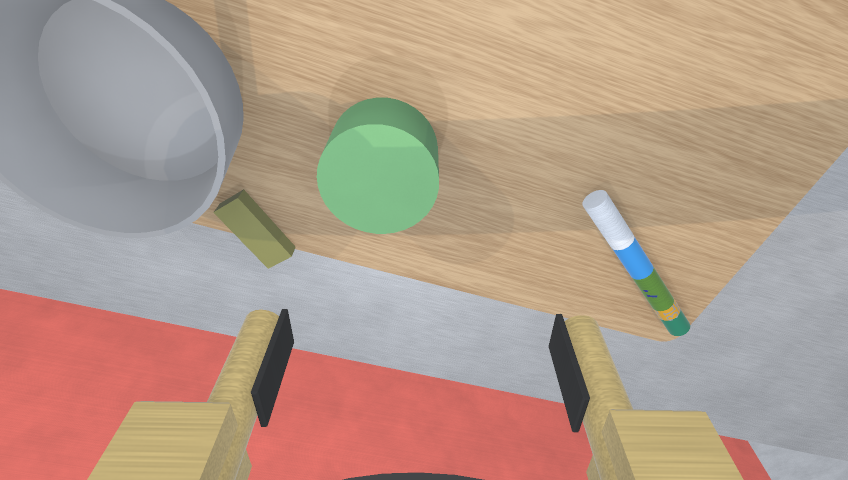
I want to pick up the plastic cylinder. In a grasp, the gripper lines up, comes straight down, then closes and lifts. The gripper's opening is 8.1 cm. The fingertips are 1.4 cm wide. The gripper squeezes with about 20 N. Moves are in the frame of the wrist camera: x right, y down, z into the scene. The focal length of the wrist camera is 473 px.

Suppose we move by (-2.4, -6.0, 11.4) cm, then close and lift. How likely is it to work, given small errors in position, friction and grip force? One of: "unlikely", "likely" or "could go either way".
likely

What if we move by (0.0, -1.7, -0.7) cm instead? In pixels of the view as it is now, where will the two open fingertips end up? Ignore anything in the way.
(285, 271) and (557, 276)

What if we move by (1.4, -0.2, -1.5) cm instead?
(326, 328) and (615, 333)
